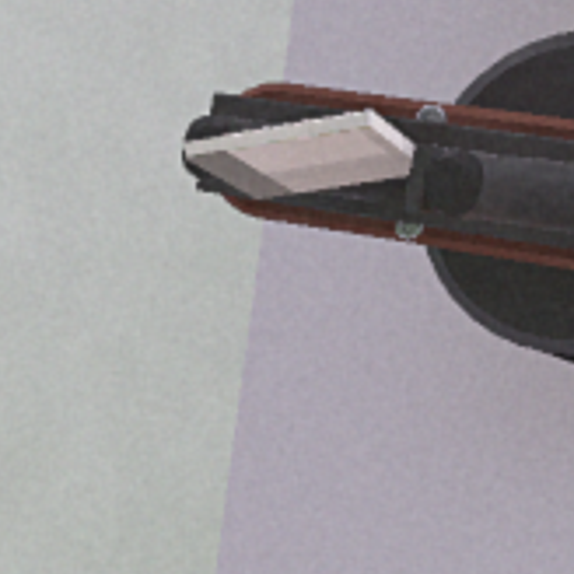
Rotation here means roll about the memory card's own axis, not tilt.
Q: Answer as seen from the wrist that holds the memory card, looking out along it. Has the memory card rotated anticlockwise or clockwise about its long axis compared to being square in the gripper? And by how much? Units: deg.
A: 17 deg clockwise
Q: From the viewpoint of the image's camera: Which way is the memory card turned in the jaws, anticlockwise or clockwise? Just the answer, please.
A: anticlockwise
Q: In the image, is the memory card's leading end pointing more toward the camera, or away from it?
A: toward
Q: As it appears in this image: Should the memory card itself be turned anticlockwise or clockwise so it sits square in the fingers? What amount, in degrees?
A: 17 deg clockwise
